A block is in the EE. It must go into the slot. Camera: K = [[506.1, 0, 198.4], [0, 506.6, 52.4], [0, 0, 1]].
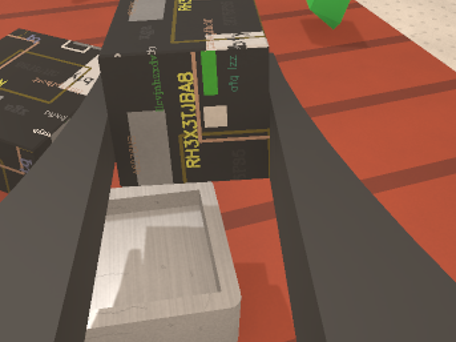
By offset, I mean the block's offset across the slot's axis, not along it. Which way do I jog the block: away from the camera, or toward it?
toward
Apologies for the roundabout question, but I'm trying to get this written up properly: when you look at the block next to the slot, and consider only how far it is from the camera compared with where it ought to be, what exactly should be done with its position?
Move it closer to the camera
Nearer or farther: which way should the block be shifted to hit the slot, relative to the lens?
Nearer
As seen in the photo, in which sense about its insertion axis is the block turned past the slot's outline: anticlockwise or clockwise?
clockwise
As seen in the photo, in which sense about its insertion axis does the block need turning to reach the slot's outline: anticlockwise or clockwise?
anticlockwise
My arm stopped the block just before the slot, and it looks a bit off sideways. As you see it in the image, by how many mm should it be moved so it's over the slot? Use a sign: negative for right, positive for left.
+13 mm
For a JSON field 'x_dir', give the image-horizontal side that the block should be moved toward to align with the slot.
left
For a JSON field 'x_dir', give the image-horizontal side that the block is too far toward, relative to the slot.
right
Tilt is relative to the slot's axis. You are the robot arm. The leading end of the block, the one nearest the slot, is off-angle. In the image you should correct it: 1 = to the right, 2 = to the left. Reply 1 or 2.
2
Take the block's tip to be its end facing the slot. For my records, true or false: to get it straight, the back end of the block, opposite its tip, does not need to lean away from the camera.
True
